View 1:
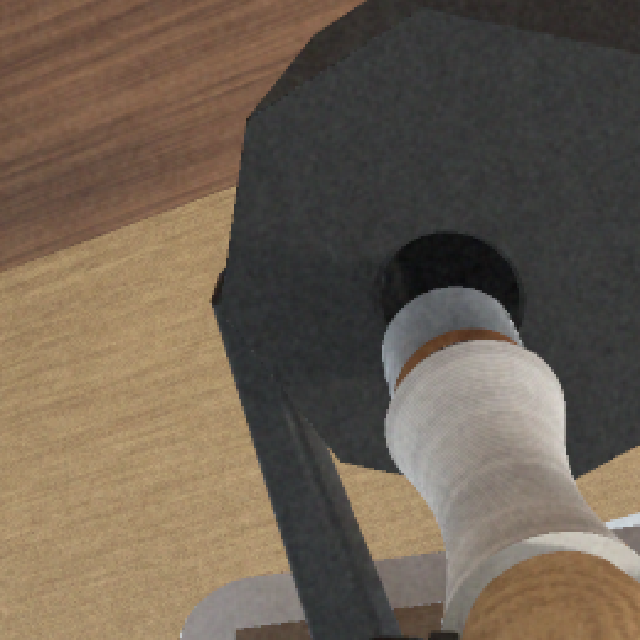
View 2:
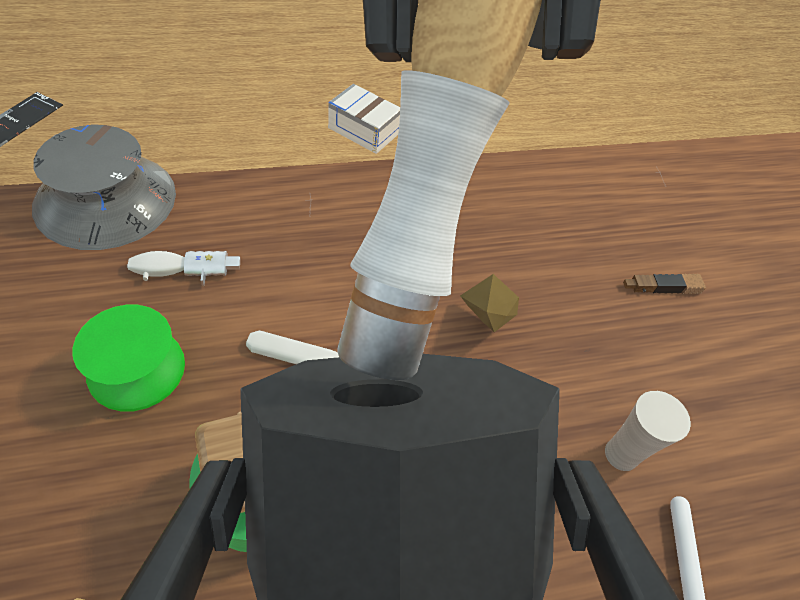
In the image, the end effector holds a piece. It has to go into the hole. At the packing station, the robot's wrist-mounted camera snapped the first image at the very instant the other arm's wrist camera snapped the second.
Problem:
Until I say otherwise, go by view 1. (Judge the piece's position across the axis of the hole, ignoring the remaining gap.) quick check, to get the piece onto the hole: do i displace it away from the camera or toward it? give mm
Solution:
toward the camera, 2.6 mm
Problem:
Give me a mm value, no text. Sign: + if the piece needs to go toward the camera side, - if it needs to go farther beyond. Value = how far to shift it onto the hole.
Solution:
2.6
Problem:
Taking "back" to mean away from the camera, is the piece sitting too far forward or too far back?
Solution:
too far back
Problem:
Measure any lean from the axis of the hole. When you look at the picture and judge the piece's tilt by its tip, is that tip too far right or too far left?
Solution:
The tip is too far left.
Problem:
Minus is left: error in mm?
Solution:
1.4 mm
